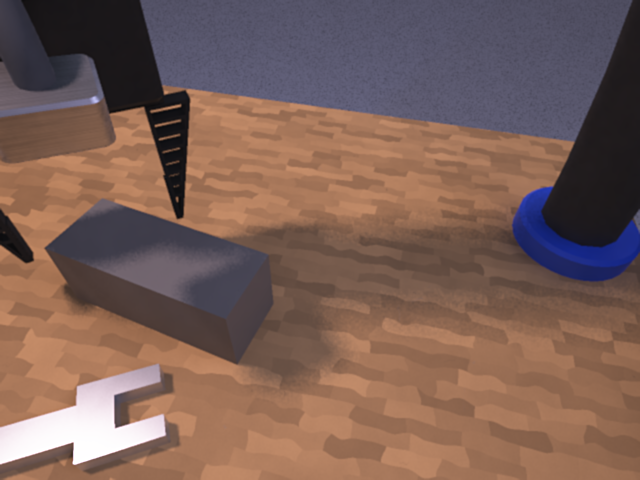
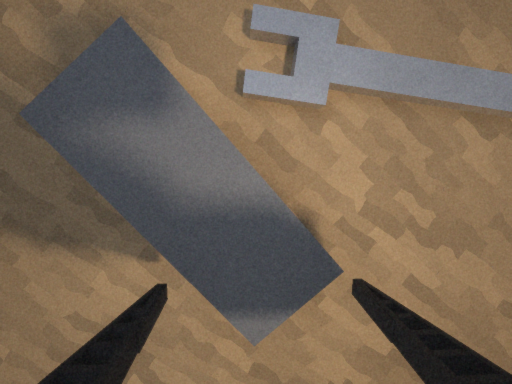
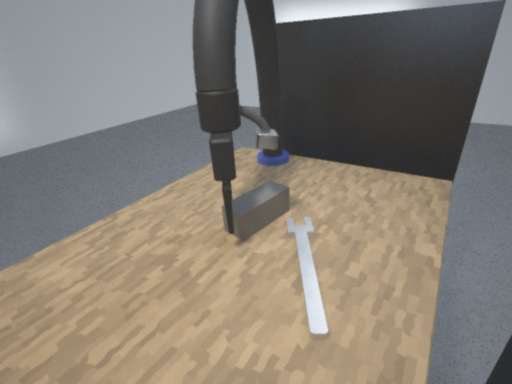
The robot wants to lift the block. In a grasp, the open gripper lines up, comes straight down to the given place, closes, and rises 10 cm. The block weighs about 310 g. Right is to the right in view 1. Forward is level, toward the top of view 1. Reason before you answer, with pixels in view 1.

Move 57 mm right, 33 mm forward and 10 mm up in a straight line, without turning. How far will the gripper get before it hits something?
Path of the gripper's tip: [108, 235] to [197, 194]
Height above the table: 32 mm to 42 mm
After 34 mm, a finger hits the block at [75, 221].
Answer: About 34 mm
